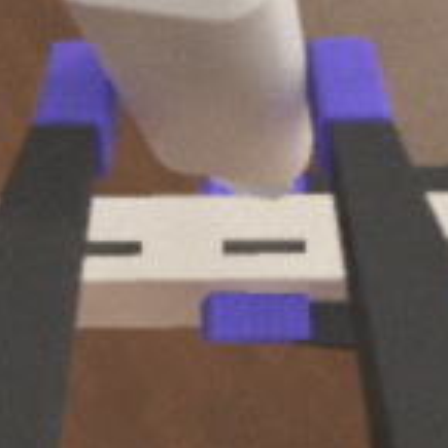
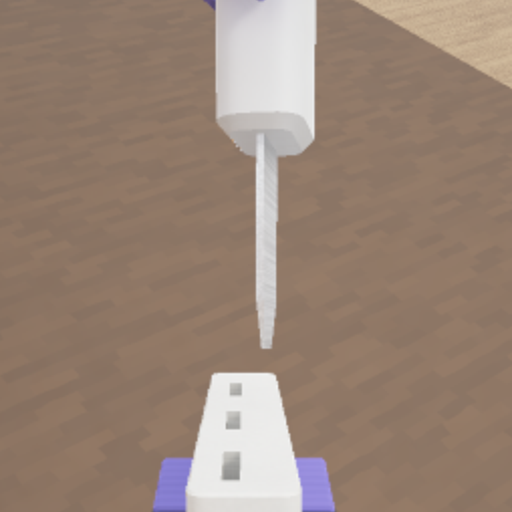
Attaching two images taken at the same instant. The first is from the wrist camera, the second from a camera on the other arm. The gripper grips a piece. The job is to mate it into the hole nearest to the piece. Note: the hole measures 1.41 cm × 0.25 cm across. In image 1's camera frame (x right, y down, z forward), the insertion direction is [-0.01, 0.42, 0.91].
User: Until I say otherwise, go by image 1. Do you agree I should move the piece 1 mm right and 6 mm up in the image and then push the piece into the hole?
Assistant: Not yet. That move goes the wrong way. Tilt the piece's back end 7.3 degrees right, pivoting on its tip. Turn it 11.6 degrees counterclockwise, as seen from its back end. Shift the piece 1 mm right and 6 mm down in the image. Then guide it straight in.

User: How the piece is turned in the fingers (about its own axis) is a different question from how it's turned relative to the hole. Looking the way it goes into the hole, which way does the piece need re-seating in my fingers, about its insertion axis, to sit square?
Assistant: Counterclockwise

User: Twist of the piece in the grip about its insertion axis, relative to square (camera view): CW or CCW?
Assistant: CW
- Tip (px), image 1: x=257, y=196
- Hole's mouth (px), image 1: x=264, y=246
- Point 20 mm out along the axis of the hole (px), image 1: x=268, y=218
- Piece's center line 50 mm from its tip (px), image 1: x=219, y=94
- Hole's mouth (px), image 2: x=233, y=419
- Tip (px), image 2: x=266, y=348
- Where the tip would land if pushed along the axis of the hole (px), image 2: x=266, y=418
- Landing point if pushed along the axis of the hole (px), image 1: x=255, y=214

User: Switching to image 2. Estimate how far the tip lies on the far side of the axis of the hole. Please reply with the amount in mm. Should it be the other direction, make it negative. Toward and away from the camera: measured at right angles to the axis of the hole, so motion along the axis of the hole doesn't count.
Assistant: 1
